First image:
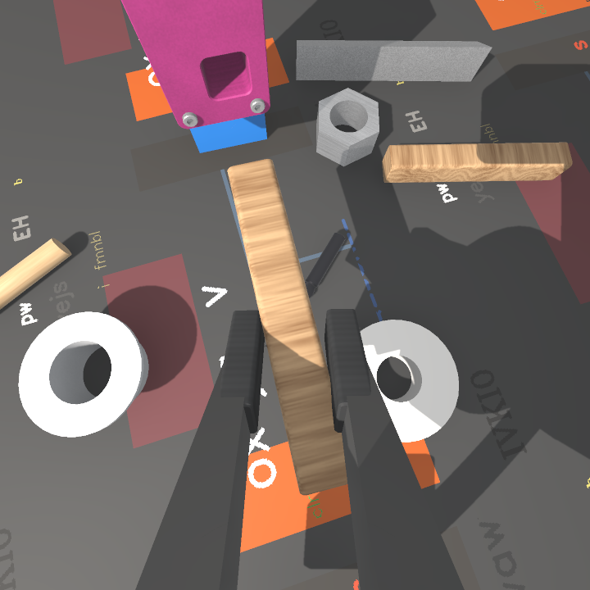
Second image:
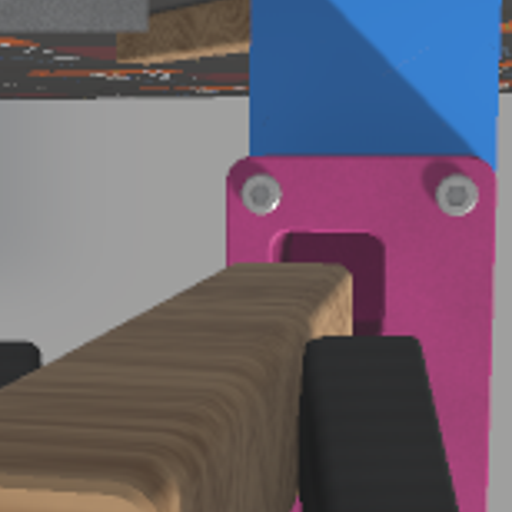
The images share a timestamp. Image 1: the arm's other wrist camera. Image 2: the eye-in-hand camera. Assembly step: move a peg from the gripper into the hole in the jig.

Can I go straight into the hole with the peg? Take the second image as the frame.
Yes. It's lined up and straight, so guide it straight in.
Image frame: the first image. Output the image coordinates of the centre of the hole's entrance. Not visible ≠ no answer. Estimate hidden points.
(227, 78)
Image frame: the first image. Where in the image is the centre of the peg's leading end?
(252, 175)
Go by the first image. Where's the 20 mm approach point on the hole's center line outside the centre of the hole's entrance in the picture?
(238, 123)
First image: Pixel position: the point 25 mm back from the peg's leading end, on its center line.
(268, 243)
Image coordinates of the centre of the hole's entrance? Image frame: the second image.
(326, 287)
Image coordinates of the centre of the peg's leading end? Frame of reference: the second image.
(287, 326)
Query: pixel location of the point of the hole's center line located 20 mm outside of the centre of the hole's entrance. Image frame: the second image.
(310, 304)
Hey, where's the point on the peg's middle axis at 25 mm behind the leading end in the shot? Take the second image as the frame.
(253, 363)
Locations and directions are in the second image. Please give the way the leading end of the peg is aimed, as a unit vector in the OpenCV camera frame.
[0.24, -0.12, 0.96]
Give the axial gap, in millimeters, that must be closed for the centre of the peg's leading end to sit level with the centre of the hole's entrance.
41.4 mm
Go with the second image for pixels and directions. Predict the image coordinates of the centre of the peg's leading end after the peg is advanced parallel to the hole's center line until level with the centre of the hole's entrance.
(324, 286)
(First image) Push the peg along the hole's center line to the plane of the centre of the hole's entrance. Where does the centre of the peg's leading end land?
(228, 78)
